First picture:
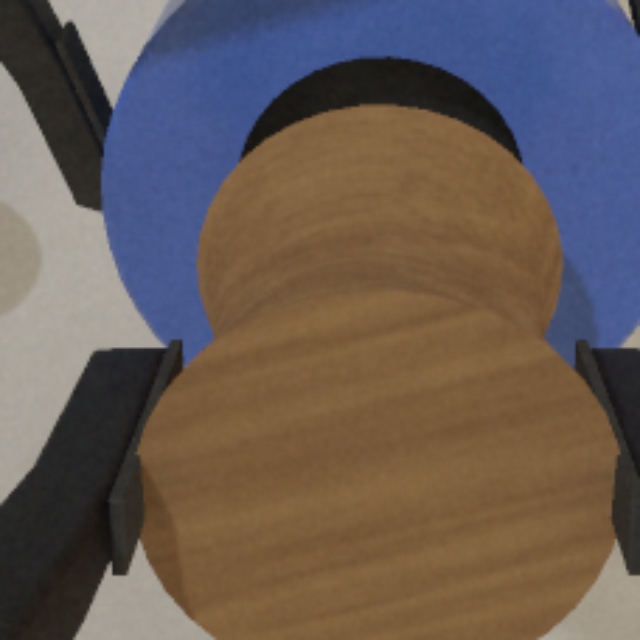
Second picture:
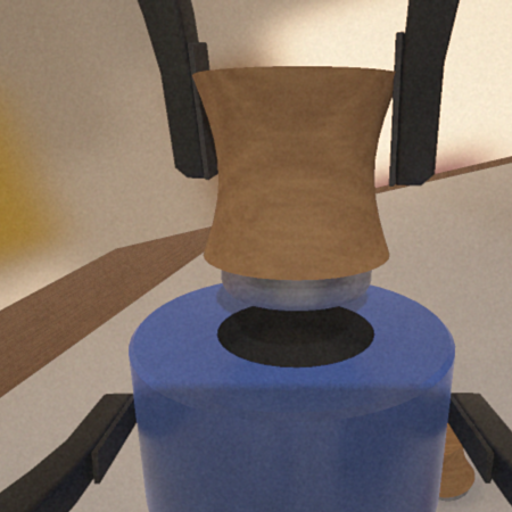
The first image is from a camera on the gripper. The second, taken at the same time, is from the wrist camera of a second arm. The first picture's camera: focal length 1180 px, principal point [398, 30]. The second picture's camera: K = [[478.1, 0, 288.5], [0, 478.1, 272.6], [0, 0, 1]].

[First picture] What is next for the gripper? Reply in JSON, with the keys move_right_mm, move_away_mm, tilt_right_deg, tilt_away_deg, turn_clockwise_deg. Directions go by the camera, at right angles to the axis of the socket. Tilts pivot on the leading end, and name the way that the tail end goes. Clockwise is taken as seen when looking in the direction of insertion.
{"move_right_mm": 0.1, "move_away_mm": -0.3, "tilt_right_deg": 0, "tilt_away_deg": 0, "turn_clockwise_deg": 0}
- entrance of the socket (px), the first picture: [381, 191]
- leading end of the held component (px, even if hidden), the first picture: [380, 237]
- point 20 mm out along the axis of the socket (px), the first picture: [380, 297]
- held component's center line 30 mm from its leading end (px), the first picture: [379, 446]
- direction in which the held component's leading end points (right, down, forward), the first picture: [-0.01, -0.34, 0.94]
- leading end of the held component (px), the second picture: [296, 283]
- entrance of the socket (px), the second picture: [295, 328]
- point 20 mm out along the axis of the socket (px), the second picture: [295, 226]
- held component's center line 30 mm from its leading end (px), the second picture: [296, 114]
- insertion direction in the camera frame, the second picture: [0.00, 0.95, 0.31]
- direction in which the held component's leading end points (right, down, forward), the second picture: [0.00, 0.95, 0.31]
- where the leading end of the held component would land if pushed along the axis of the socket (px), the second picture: [296, 328]
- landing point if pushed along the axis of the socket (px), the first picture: [380, 193]
